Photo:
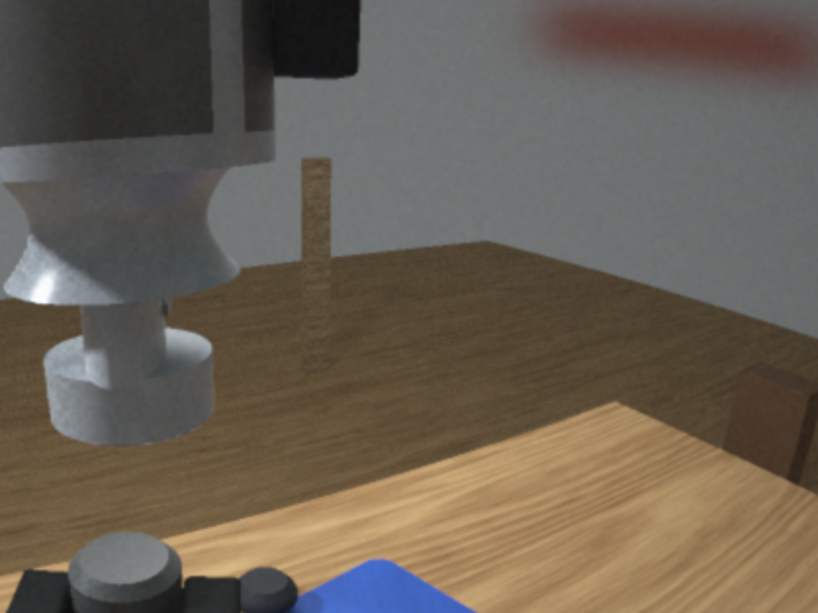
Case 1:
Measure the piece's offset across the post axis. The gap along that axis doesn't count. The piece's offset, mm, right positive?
3.2 mm

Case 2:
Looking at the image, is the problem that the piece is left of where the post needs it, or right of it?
It's right of it.

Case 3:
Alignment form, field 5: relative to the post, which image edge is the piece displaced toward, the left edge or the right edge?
Right edge
